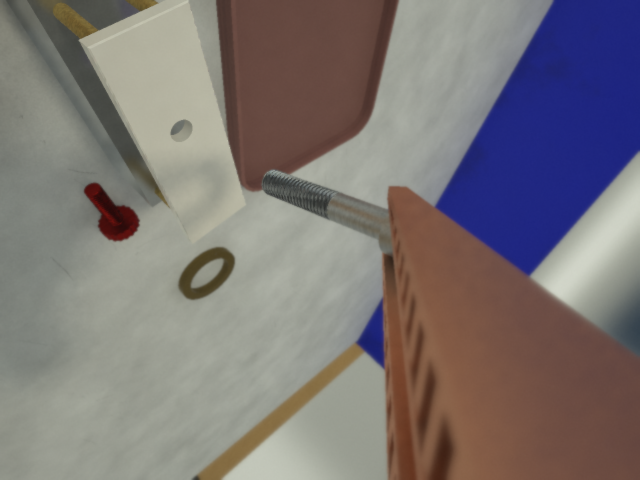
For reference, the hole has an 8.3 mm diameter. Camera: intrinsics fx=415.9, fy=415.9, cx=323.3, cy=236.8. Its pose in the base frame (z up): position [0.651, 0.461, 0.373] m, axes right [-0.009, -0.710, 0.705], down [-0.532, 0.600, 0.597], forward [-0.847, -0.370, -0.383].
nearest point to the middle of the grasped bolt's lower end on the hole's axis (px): (256,196)
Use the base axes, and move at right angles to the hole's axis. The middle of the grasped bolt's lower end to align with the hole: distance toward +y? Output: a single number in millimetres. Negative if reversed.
5.9
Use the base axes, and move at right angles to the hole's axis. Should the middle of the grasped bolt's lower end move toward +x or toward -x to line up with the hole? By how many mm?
-x, 1.6 mm
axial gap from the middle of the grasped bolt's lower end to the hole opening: 38.8 mm
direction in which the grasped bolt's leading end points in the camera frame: [-0.73, -0.33, 0.59]
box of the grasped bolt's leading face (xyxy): [261, 169, 280, 194]
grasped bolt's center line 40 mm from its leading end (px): (380,223)
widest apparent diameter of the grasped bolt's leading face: 26 px
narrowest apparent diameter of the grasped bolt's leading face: 19 px
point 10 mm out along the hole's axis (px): (199,146)
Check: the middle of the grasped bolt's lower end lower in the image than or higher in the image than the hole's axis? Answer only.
higher
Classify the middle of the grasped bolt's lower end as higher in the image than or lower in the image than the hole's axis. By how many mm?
higher, 6.0 mm
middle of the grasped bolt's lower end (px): (271,181)
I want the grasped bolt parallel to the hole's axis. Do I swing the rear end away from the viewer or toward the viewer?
away
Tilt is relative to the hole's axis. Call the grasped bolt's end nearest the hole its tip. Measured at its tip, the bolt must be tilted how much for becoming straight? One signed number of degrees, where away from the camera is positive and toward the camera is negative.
-15°
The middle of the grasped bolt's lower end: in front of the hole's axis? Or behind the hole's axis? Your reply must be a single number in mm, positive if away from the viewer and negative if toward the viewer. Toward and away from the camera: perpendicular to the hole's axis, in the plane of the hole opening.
0.9
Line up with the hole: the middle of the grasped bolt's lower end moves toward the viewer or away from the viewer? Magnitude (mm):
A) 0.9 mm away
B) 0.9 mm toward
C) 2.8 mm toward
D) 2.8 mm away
B
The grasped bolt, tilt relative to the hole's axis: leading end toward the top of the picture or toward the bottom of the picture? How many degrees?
down, 13°
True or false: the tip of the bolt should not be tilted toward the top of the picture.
False
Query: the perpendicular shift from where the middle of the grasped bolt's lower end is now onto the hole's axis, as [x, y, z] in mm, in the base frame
[-1.6, 5.9, 0.0]
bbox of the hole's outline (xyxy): [170, 119, 192, 142]
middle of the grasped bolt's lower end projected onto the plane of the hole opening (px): (195,118)
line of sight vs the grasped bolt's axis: 44°
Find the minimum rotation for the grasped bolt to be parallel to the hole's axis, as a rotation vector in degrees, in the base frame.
[-6, -19, 0]
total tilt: 20°
